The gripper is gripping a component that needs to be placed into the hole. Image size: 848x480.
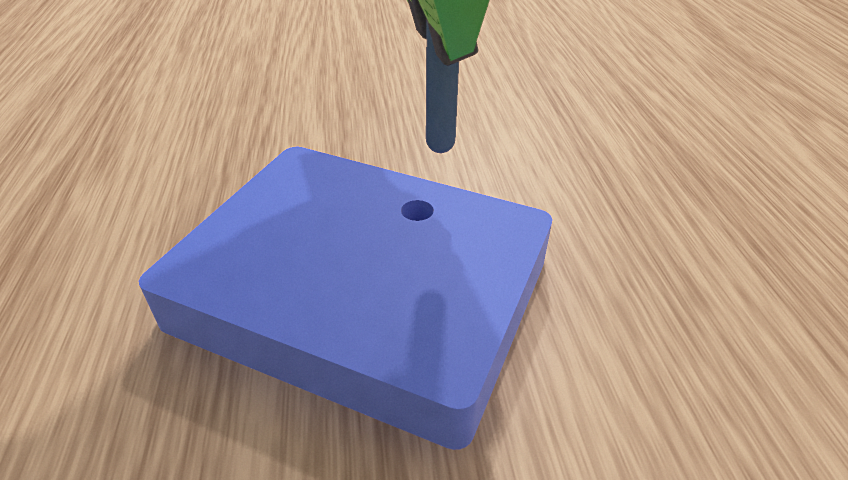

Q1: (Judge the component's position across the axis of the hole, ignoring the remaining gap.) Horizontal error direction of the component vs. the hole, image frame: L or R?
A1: R

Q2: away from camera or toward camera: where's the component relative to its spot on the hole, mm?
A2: toward camera, 6 mm

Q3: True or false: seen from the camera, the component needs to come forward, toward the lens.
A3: False

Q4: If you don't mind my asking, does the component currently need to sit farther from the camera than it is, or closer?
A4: farther
